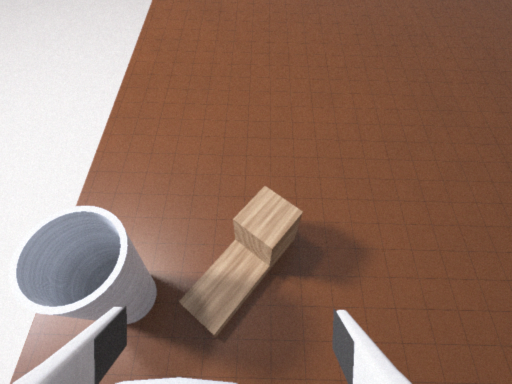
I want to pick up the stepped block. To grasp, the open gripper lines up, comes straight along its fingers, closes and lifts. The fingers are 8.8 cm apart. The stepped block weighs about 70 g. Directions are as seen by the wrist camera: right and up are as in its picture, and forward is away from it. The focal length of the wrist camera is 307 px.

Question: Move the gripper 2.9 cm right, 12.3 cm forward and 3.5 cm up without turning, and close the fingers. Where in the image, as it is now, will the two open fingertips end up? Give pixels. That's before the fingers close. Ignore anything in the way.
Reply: (224, 218) and (330, 220)

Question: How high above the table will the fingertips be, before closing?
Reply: 3.5 cm

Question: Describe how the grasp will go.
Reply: It's held firmly, and lifts cleanly.

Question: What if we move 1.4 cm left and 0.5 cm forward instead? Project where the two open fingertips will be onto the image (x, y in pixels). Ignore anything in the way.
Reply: (100, 320) and (298, 323)

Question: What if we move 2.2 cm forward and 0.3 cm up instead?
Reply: (145, 300) and (321, 302)
